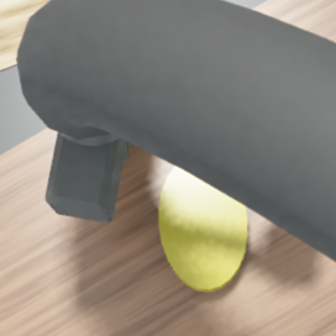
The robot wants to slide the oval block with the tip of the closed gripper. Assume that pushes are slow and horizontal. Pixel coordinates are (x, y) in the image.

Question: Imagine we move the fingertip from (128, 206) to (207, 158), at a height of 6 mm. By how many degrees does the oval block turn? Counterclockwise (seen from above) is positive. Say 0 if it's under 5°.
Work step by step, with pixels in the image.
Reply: In the image, it goes mostly right.
The center of mass is at (203, 223).
The push's line passes above the center of mass.
Pushing right, above the center of mass, turns it clockwise.
Answer: -33
